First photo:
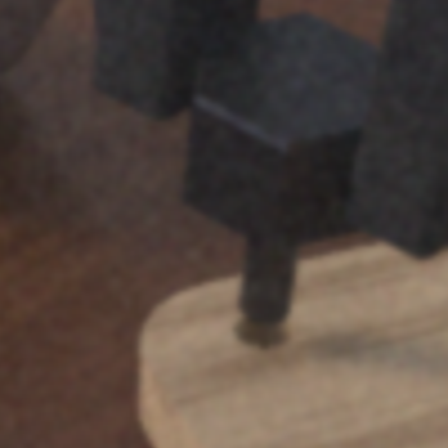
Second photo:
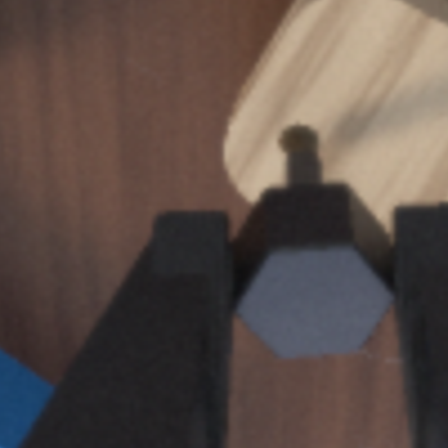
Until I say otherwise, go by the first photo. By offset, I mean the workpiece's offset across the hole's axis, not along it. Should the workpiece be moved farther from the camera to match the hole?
Yes

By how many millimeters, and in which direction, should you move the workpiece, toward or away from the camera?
1.3 mm away from the camera

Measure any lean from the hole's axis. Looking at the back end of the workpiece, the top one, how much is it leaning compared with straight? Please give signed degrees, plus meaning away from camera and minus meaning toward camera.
-8.1°

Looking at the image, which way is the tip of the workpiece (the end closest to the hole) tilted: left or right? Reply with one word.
left

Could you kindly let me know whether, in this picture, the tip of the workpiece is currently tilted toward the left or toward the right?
The tip is tilted toward the left.
